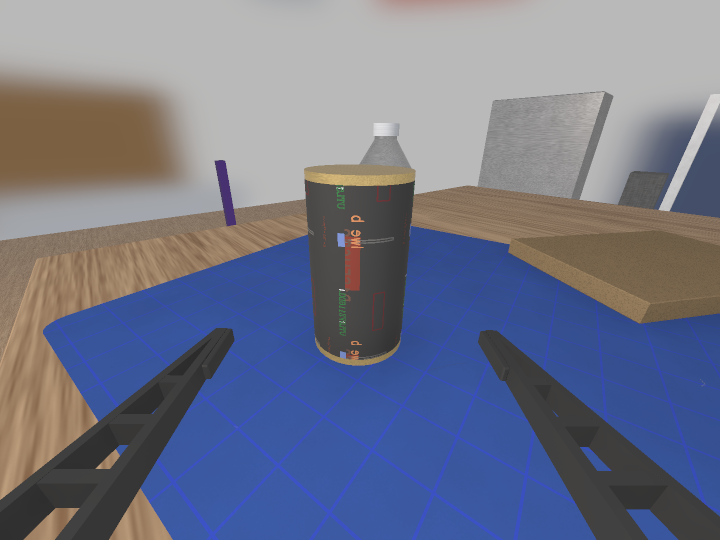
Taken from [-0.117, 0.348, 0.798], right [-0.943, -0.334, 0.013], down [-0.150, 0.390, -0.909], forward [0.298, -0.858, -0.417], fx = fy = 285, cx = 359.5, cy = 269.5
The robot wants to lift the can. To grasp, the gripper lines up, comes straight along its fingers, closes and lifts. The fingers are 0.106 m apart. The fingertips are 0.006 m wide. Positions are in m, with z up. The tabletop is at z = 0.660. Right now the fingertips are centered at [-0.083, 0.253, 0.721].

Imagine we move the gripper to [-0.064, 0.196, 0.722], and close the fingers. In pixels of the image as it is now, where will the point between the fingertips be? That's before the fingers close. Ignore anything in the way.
[360, 273]

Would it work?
No

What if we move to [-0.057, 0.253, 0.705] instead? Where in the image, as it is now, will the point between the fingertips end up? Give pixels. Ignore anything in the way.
[306, 349]

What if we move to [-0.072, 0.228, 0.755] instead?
[354, 239]
